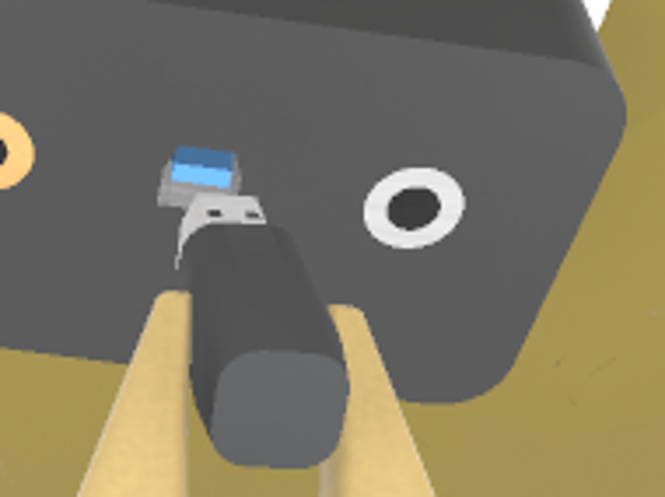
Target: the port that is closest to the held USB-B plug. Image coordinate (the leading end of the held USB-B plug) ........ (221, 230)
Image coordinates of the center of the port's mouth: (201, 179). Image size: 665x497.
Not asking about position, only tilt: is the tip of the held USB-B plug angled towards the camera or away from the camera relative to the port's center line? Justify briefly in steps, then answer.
Tip at (221, 230)
30 mm back along its center line: (265, 368)
If it were straight, that would be at (222, 454)
The difference has a component of 74.6 px towards the camera
At about 9.1 px/mm, that's 74.6 / 9.1 = 8.2 mm
Its rear end leans asin(8.2 / 30) = 16° that way, so its tip points away from the camera
=> away
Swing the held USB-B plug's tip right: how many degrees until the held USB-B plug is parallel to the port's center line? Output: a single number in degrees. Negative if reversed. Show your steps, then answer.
Tip at (221, 230)
30 mm back along its center line: (265, 368)
If it were straight, that would be at (222, 454)
The difference has a component of 41.0 px right
At about 12.85 px/mm, that's 41.0 / 12.85 = 3.2 mm
Its rear end leans asin(3.2 / 30) = 6° that way, so its tip points left
=> 6
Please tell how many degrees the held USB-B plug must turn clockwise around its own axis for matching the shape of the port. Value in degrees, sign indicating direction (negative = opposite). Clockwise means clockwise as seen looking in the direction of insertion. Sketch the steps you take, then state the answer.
Across its tip, its midline runs from (180, 227) to (262, 233)
Matched to the port, that would run from (180, 226) to (262, 234)
So it's rolled about 2° counterclockwise
=> 2
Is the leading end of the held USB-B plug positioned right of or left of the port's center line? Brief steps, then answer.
Tip at (221, 230), port at (201, 179)
Gap along the axis ≈ 16.2 mm
Pushed straight in, it lands at (221, 138)
Its miss has a component of 19.5 px right
Scale that way ≈ 9.37 px/mm
Offset = 19.5 / 9.37 = 2.1 mm
=> right
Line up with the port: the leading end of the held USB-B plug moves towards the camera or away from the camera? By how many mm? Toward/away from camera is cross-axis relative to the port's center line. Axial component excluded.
5.2 mm away
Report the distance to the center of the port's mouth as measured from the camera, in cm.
14.3 cm
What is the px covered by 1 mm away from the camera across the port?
7.7
